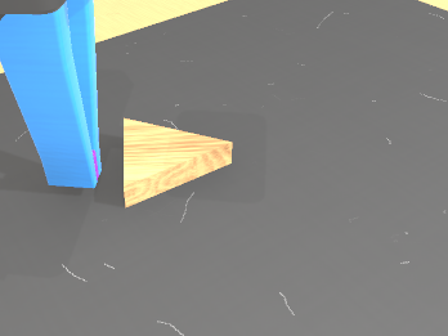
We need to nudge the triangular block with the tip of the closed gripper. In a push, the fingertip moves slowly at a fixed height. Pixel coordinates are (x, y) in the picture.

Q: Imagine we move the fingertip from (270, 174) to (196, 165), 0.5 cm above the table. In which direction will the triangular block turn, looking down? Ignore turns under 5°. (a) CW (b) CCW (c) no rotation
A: b
